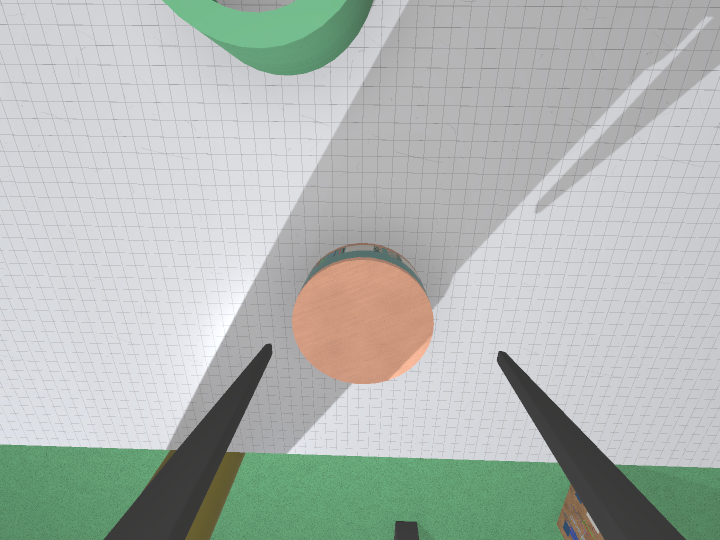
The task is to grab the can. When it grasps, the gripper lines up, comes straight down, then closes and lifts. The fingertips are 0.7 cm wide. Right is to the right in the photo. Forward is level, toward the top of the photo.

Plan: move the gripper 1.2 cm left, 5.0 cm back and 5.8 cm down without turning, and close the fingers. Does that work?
No.

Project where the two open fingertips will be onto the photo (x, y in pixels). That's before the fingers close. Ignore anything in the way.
(286, 360) and (437, 365)

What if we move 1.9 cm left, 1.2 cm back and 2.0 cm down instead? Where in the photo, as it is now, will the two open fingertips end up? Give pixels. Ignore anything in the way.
(249, 344) and (444, 350)

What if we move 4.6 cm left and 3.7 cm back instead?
(190, 407) and (395, 414)
